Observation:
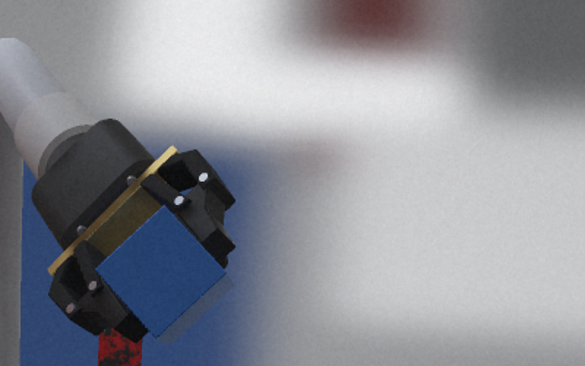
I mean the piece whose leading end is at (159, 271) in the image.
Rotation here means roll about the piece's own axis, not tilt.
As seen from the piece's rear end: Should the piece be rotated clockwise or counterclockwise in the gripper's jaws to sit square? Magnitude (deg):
0°
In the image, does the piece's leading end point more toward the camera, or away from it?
toward
